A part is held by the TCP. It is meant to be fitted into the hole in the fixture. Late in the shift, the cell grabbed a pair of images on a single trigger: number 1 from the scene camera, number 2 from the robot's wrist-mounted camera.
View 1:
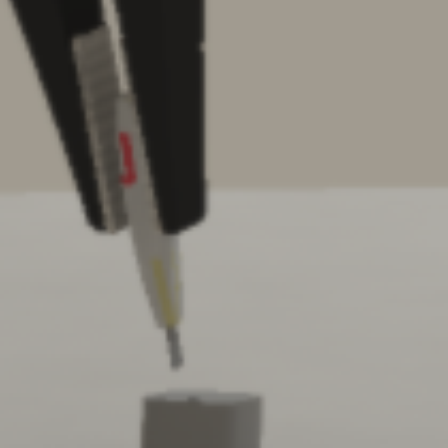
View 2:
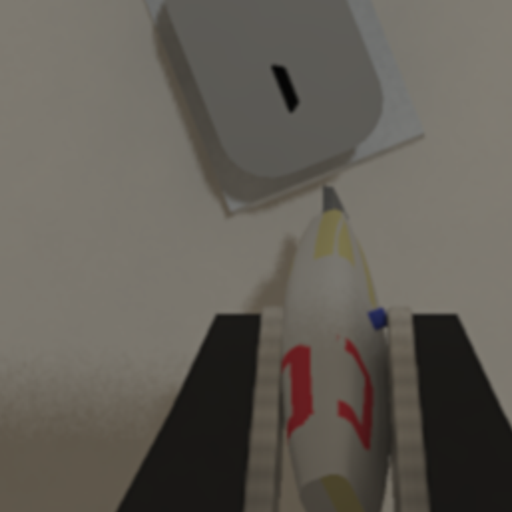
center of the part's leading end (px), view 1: (178, 366)
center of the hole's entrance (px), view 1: (194, 397)
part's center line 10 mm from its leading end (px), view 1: (167, 304)
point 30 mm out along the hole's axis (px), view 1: (201, 204)
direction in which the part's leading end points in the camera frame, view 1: [0.17, 0.94, 0.30]
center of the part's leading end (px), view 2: (336, 203)
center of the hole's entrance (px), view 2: (286, 87)
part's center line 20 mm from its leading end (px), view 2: (336, 320)
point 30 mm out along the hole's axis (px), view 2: (285, 116)
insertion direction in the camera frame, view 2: [-0.03, 0.01, 1.00]
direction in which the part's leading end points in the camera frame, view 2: [0.00, -0.28, 0.96]
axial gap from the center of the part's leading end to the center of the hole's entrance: 5.6 mm
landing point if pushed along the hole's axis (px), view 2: (334, 194)
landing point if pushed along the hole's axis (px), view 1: (177, 402)
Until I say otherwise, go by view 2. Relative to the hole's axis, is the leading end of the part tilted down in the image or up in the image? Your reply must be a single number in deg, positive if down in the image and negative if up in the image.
-17
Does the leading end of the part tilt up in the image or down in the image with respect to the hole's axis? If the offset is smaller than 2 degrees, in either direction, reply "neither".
up
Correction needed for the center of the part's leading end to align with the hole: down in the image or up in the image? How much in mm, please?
9.8 mm up
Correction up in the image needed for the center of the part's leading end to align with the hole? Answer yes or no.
yes
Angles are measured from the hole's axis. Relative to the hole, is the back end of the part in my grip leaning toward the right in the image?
No
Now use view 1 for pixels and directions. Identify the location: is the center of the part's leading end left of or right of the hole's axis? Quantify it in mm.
2.6 mm left
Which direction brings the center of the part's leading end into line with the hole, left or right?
right
